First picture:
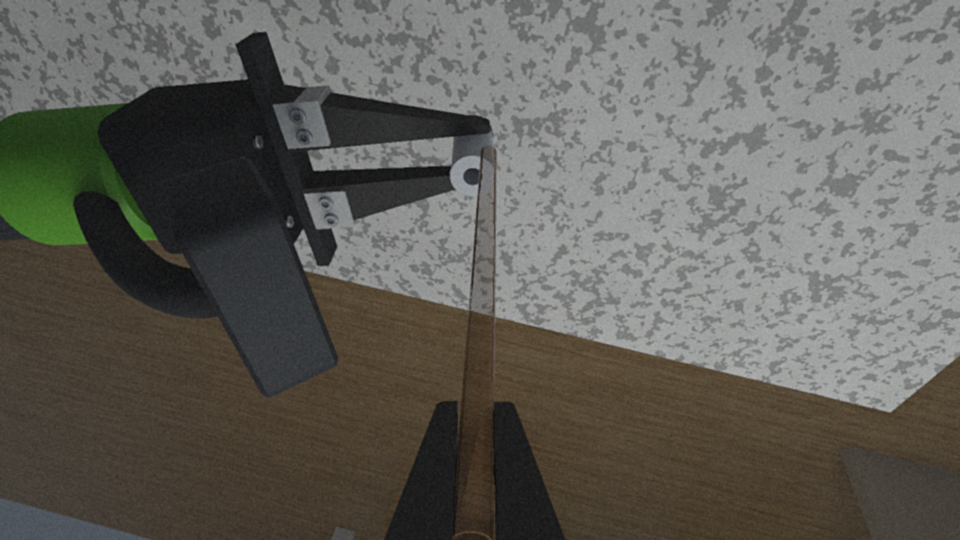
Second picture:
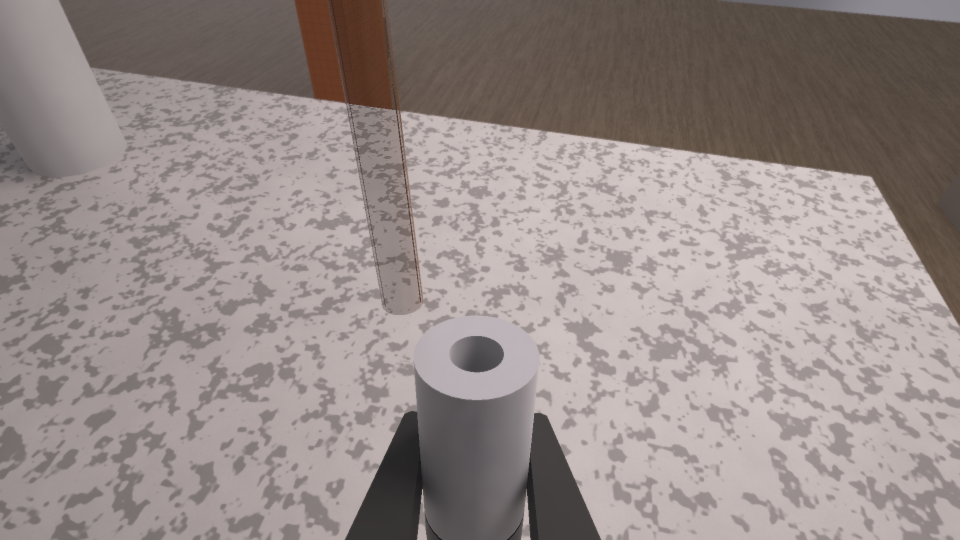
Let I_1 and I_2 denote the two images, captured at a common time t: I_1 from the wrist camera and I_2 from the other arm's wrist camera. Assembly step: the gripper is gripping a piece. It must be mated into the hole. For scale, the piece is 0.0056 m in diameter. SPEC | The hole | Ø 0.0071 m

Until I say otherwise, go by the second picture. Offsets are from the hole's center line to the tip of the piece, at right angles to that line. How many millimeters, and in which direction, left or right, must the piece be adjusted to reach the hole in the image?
9.5 mm, right
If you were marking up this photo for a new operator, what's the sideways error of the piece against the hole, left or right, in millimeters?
Left, 9.5 mm
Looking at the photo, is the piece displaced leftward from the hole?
Yes
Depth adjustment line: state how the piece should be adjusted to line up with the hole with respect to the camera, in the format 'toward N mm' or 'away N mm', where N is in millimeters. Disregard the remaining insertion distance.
toward 7.5 mm
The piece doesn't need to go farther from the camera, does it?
No, it doesn't.
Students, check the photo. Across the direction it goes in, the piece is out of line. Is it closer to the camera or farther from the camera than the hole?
Farther
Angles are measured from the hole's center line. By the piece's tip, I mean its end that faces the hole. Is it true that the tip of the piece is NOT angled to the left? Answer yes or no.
yes
